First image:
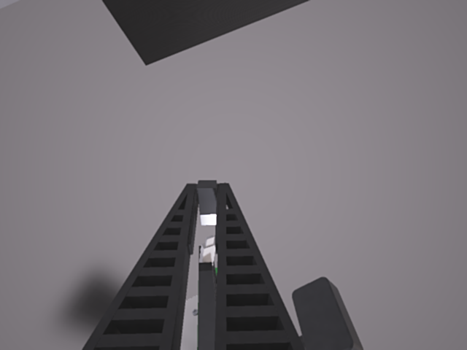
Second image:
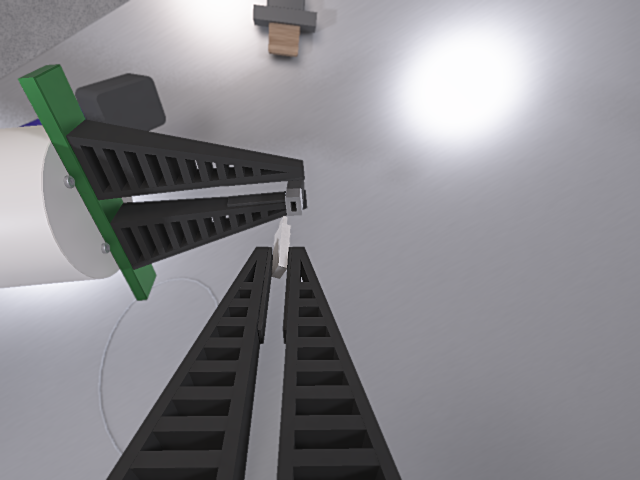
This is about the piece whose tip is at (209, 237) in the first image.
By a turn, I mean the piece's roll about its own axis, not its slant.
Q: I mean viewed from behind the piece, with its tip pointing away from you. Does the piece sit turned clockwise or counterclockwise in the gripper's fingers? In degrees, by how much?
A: 26° clockwise
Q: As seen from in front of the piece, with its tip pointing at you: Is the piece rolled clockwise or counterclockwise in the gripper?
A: Counterclockwise
